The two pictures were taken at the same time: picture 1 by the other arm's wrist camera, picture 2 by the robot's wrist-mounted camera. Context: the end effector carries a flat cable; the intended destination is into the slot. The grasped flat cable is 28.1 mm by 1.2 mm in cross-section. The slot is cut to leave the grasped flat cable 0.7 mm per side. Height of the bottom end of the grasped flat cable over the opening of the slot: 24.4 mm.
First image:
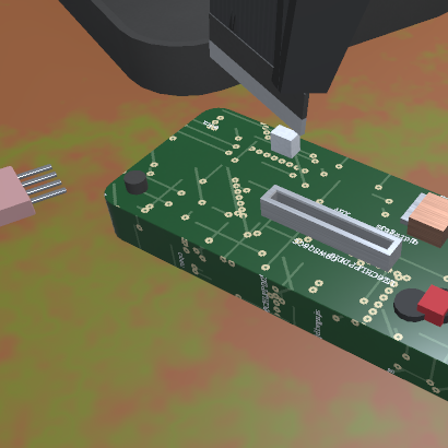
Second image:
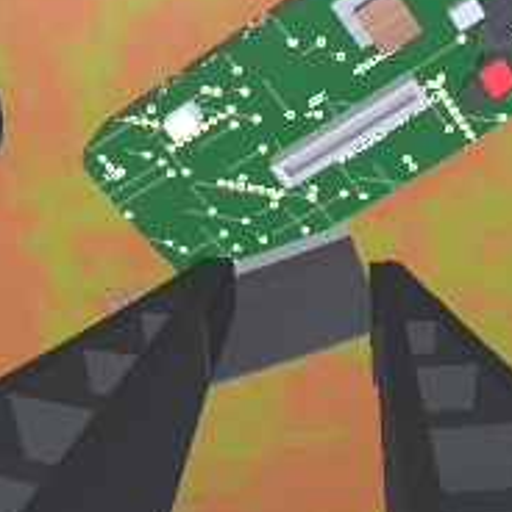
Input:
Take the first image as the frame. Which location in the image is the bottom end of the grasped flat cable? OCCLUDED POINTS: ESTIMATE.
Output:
(255, 94)

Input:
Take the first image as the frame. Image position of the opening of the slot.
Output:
(329, 218)

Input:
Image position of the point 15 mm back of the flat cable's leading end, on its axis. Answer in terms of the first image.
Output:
(258, 28)

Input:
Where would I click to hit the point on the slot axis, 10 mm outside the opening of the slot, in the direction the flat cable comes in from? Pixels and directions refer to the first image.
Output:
(330, 182)

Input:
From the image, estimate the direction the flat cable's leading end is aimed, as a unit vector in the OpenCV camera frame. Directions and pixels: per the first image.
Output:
[-0.16, 0.58, 0.80]

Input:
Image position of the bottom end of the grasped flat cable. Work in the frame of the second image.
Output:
(265, 254)

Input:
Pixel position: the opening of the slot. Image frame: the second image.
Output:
(348, 136)

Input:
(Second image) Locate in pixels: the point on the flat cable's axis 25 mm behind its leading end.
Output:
(279, 354)

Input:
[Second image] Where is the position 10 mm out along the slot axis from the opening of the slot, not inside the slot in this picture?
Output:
(351, 160)

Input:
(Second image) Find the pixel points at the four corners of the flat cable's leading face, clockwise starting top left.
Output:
(184, 278), (345, 222), (347, 228), (187, 283)

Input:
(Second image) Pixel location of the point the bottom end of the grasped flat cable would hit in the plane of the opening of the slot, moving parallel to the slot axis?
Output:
(272, 182)

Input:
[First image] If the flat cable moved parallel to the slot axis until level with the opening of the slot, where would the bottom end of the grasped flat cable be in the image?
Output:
(262, 189)

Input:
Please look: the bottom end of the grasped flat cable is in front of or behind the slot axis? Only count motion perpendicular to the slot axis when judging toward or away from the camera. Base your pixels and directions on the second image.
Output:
Behind

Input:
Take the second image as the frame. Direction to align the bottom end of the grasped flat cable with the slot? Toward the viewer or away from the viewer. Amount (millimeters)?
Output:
Toward, 10.1 mm

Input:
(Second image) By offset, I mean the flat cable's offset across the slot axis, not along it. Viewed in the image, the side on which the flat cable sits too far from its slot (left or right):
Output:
Left

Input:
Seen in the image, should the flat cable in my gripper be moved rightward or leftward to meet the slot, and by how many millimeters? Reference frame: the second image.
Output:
Rightward, 14.4 mm

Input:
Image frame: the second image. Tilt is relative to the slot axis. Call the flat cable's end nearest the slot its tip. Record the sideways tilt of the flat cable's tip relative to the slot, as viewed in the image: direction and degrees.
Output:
Left, 7.7°

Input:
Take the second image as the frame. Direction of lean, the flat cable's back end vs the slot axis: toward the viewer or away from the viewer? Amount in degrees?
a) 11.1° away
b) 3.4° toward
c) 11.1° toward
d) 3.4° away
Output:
b

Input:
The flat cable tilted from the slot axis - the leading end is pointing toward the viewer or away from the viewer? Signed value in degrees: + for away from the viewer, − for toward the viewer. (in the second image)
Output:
3.4

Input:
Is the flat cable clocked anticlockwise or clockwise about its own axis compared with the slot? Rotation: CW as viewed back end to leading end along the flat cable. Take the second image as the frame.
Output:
Clockwise

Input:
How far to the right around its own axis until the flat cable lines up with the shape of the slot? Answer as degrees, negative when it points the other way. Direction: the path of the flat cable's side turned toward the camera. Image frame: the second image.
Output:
-15.6

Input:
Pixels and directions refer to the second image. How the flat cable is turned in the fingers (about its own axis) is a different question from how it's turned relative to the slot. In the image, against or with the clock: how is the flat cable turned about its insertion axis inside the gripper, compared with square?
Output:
against the clock

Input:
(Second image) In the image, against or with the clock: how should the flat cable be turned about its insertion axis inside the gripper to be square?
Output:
with the clock
